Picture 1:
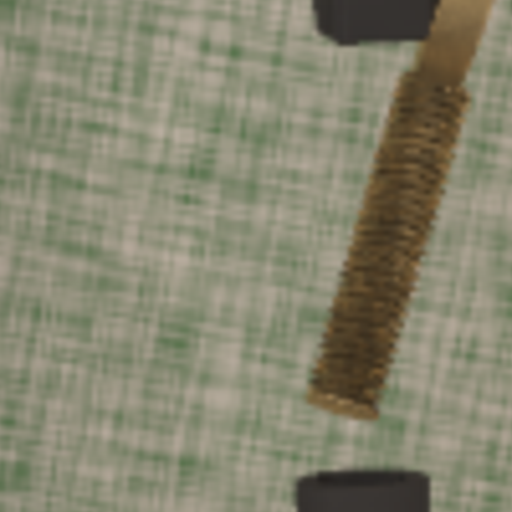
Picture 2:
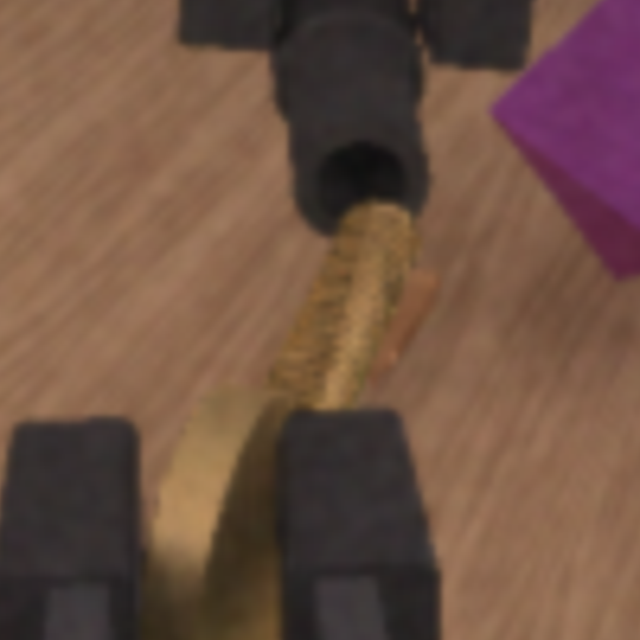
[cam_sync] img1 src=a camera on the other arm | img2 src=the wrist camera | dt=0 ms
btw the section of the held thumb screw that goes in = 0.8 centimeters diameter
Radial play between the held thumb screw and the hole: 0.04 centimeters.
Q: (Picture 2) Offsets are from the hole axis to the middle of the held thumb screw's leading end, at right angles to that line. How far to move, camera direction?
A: 2.3 mm toward the camera.
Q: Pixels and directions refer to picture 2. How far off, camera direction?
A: 2.3 mm too far from the camera.
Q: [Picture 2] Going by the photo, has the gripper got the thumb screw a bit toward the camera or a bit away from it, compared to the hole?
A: A bit away from the camera, 2.3 mm.
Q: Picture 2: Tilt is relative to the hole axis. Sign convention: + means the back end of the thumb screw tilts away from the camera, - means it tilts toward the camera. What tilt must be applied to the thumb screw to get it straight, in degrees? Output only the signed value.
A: -12
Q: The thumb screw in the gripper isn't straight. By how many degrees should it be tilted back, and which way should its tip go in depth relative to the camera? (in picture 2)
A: 12°, tip away from the camera
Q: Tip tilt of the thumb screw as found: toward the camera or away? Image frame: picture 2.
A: As found, the tip is tilted 12° toward the camera.
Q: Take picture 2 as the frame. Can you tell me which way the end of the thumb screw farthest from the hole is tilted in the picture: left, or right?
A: Left
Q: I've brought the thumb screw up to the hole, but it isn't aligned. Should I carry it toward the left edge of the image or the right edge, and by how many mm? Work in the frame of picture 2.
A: The left edge, 1.5 mm
